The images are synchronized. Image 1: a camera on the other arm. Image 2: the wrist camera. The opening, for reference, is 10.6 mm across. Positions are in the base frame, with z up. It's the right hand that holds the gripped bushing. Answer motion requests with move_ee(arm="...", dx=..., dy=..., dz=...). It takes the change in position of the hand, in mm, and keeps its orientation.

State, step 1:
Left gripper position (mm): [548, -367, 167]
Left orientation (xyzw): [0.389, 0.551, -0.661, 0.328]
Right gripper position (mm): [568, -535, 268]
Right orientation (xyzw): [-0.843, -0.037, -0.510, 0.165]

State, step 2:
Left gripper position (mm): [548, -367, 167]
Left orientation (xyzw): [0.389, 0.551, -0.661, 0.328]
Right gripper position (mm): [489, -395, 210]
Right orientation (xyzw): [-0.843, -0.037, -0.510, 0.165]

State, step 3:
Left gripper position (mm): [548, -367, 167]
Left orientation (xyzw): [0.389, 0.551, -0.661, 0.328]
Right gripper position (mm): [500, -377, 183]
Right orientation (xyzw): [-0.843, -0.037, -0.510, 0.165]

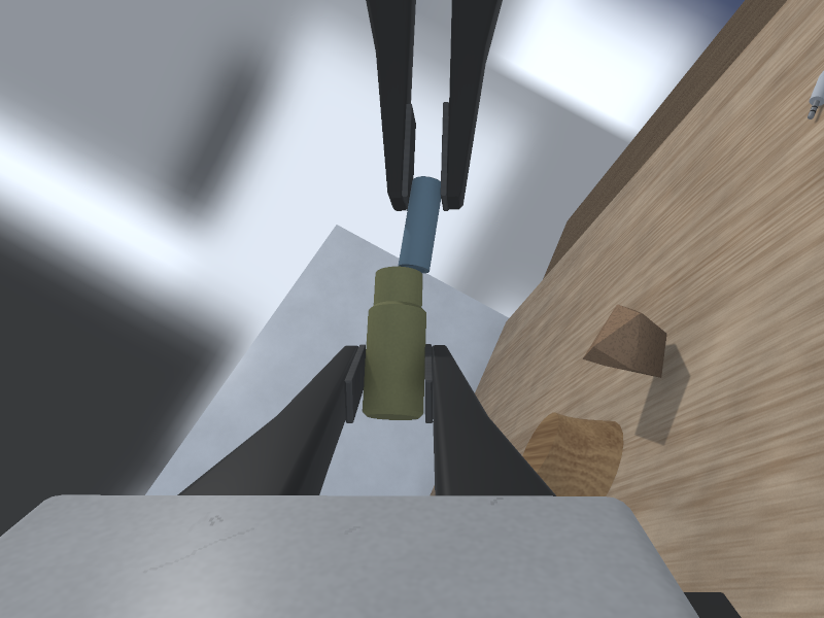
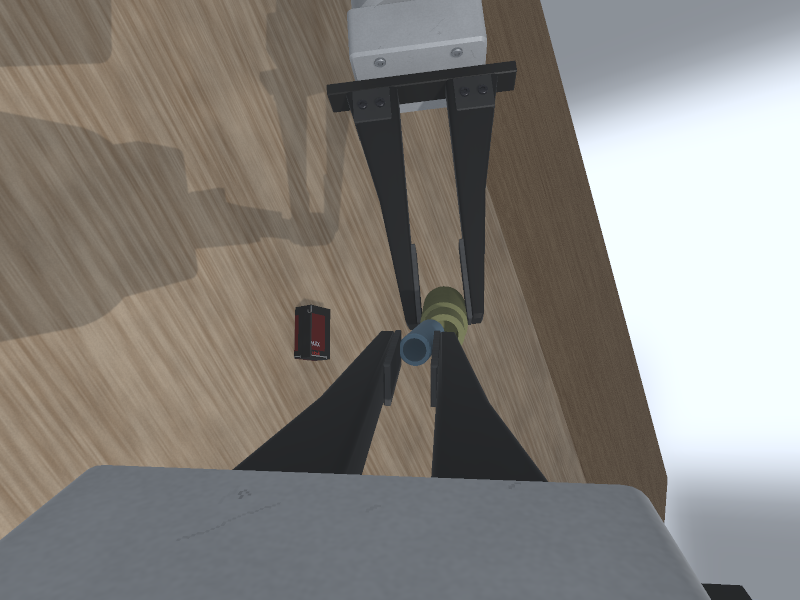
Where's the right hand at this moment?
[500, -377, 183]
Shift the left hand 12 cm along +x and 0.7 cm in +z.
move_ee(arm="left", dx=120, dy=0, dz=7)
